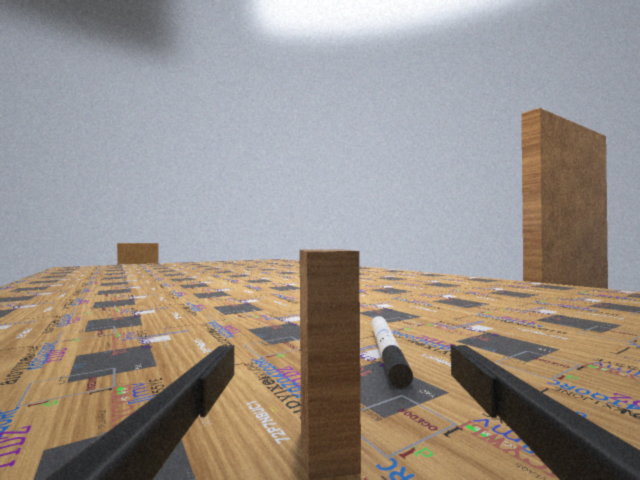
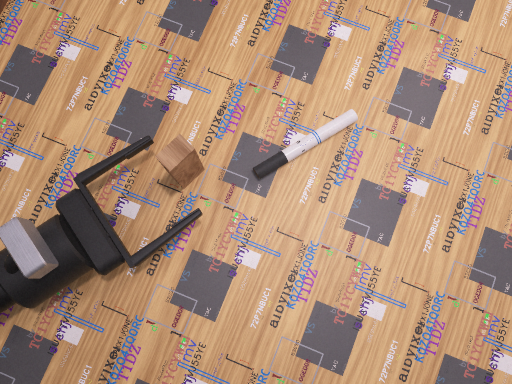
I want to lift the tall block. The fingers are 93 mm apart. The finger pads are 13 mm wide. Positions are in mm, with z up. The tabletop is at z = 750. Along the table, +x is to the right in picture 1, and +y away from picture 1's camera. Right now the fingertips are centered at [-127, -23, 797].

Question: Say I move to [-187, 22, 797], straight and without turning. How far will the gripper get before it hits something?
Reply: About 49 mm

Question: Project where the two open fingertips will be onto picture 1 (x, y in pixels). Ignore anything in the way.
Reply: [150, 331] and [312, 331]
